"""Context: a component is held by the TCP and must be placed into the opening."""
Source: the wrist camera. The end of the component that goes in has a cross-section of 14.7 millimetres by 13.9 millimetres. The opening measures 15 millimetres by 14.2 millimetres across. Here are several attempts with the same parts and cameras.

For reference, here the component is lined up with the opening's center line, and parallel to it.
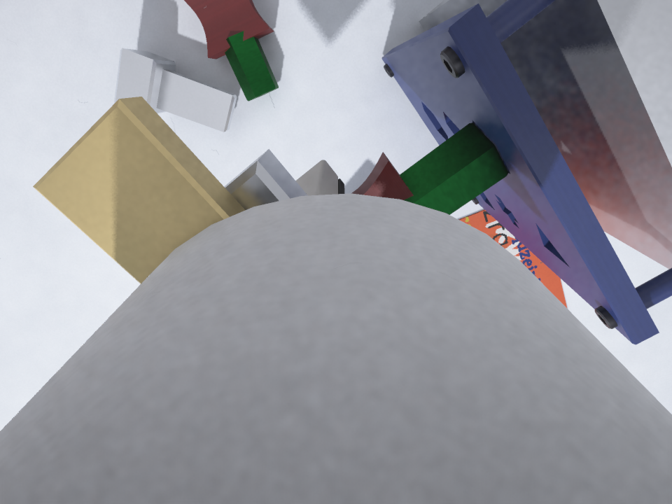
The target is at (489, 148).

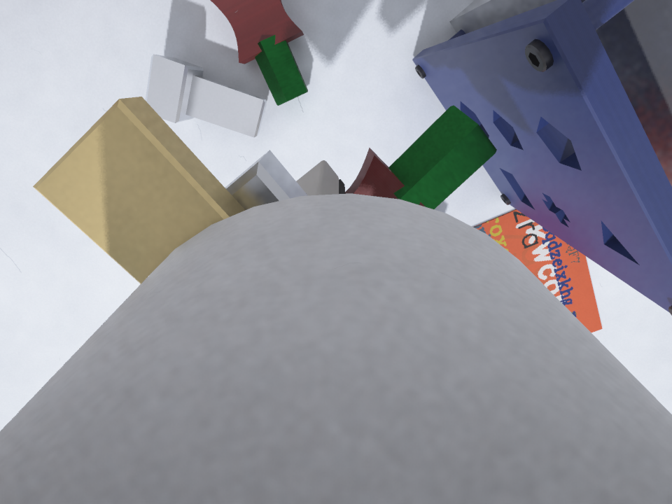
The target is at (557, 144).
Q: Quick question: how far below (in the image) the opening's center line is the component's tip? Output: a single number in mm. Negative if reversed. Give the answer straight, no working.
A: -14.2
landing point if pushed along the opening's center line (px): (520, 93)

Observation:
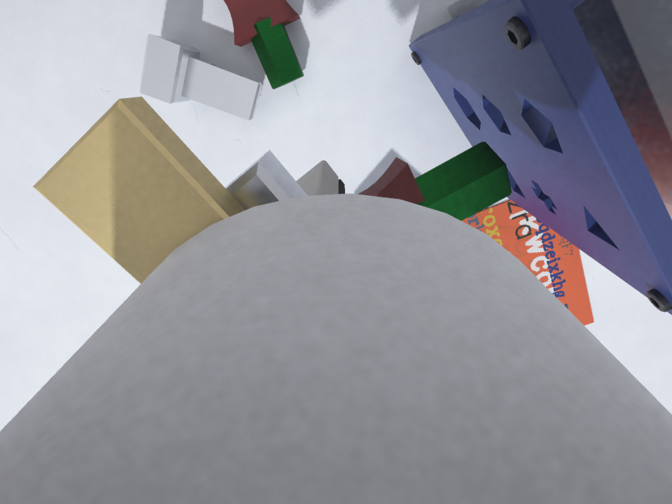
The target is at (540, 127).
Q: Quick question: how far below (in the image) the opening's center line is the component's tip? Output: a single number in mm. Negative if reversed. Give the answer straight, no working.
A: 1.8
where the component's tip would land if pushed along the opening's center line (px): (538, 138)

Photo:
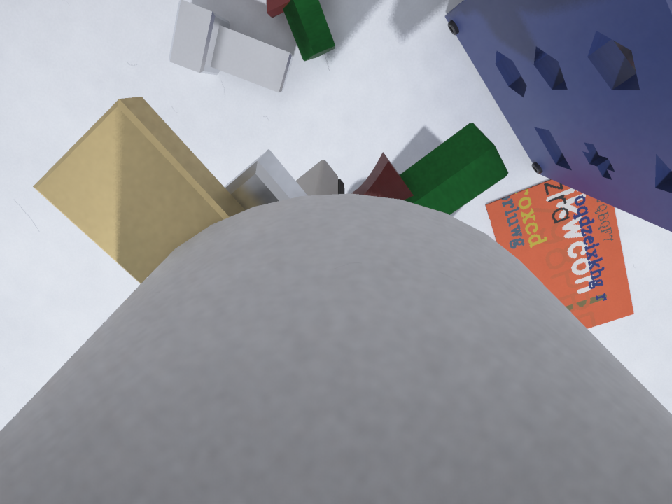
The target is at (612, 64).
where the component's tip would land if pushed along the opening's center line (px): (606, 65)

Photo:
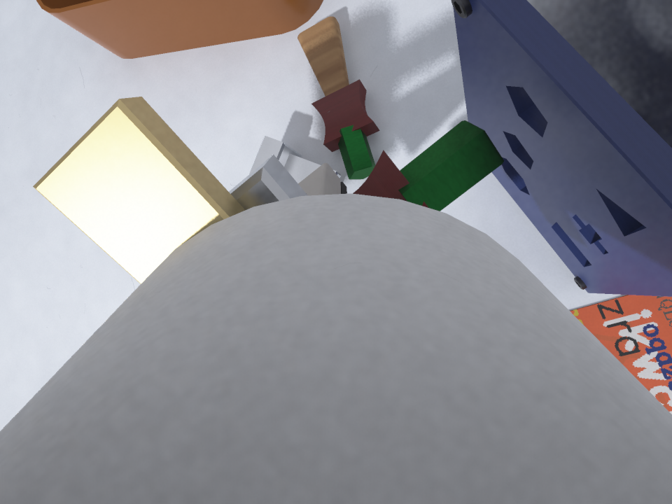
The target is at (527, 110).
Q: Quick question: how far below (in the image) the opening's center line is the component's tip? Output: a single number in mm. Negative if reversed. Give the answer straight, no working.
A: 0.5
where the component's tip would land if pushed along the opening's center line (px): (526, 113)

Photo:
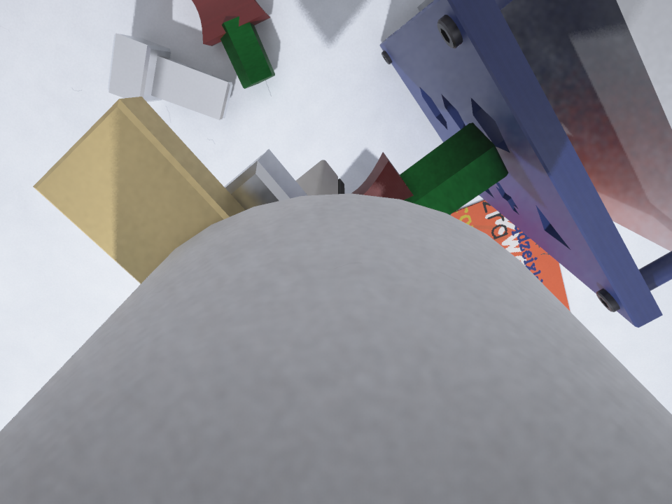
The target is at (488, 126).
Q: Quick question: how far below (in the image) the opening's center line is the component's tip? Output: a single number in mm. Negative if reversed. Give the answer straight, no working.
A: 4.1
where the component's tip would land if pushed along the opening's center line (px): (497, 142)

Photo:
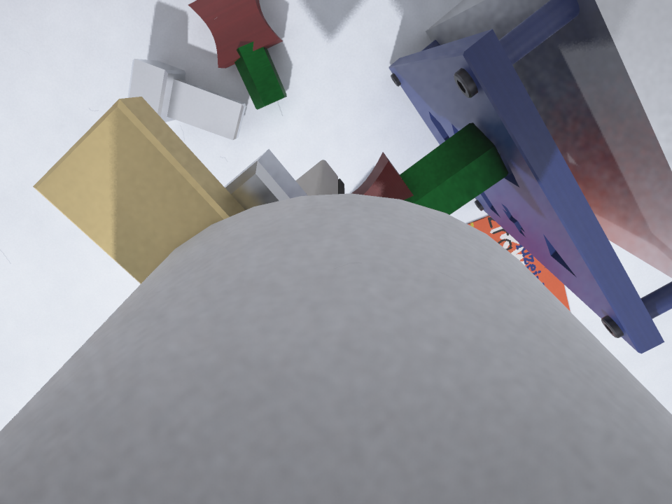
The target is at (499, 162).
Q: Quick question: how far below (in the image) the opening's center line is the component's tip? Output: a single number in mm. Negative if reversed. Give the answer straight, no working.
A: -3.9
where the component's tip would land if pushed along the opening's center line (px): (491, 147)

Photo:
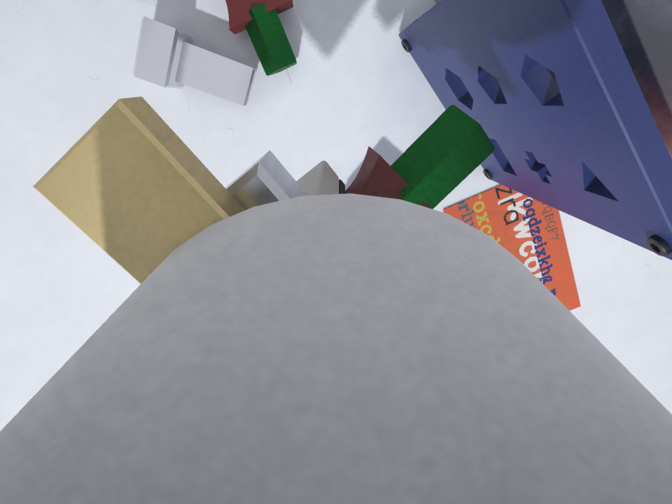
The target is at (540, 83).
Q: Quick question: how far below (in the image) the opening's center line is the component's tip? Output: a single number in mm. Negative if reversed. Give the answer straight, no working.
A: -1.6
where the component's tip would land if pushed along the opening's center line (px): (543, 72)
